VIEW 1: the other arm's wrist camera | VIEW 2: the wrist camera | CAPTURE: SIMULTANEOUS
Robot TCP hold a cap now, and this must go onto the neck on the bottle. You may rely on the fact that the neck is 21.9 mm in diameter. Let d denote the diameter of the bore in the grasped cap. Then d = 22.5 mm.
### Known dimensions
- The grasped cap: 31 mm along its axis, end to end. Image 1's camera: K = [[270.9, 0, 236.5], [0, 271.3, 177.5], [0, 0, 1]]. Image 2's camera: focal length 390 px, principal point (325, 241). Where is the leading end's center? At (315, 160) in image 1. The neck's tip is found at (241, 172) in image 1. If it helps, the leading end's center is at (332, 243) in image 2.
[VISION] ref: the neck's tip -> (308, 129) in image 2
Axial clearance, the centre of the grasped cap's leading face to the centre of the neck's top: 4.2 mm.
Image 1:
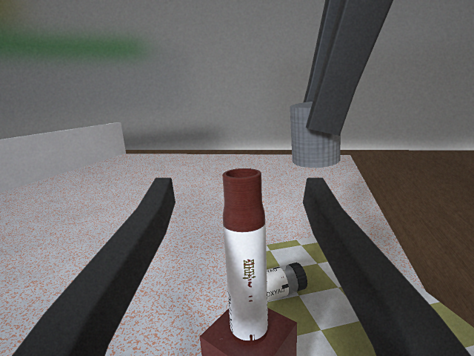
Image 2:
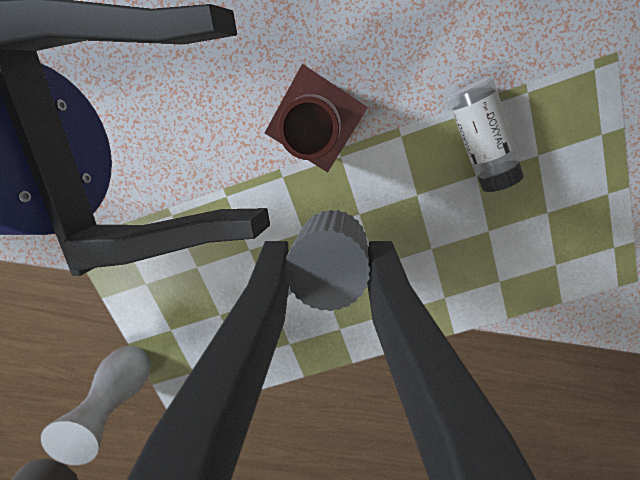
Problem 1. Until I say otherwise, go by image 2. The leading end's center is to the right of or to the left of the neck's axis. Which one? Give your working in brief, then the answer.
Leading end at (332, 243), neck at (308, 129)
Gap along the axis ≈ 4.2 mm
Pushed straight on, it lands at (332, 240)
Its miss has a component of 23.8 px right
Scale that way ≈ 2.69 px/mm
Offset = 23.8 / 2.69 = 8.8 mm
Final answer: Right
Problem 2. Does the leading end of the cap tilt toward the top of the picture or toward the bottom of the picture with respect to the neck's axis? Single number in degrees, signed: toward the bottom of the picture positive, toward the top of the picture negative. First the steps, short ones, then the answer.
Leading end at (332, 243)
30 mm back along its center line: (327, 270)
If it were straight, that would be at (334, 275)
The difference has a component of 4.9 px toward the top of the picture
At about 3.01 px/mm, that's 4.9 / 3.01 = 1.6 mm
Its back end leans asin(1.6 / 30) = 3° that way, so its leading end points toward the bottom of the picture
Final answer: 3
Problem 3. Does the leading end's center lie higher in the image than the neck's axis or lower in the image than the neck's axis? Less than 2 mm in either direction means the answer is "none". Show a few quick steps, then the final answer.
Leading end at (332, 243), neck at (308, 129)
Gap along the axis ≈ 4.2 mm
Pushed straight on, it lands at (332, 240)
Its miss has a component of 110.6 px toward the bottom of the picture
Scale that way ≈ 2.67 px/mm
Offset = 110.6 / 2.67 = 41.4 mm
Final answer: Lower
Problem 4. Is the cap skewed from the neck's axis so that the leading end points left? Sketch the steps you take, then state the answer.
Leading end at (332, 243)
30 mm back along its center line: (327, 270)
If it were straight, that would be at (334, 275)
The difference has a component of 7.7 px left
At about 3.27 px/mm, that's 7.7 / 3.27 = 2.4 mm
Its back end leans asin(2.4 / 30) = 5° that way, so its leading end points right
Final answer: No
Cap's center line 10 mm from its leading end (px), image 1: (315, 142)
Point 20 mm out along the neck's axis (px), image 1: (240, 137)
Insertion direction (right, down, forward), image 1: [0.05, 0.96, 0.28]
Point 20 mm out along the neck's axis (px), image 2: (305, 132)
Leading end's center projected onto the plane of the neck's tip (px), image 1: (315, 167)
